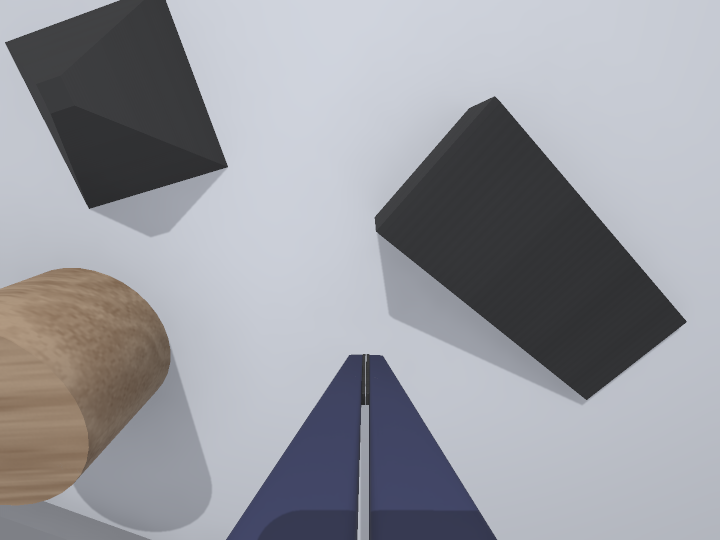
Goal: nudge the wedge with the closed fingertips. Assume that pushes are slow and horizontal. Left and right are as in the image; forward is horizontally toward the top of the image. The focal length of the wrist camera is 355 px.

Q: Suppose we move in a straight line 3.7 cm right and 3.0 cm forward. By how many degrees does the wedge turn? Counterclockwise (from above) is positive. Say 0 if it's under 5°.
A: 0

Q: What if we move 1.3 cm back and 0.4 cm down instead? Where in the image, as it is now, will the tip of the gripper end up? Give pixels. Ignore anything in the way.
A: (365, 384)

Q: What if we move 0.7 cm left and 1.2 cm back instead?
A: (345, 388)
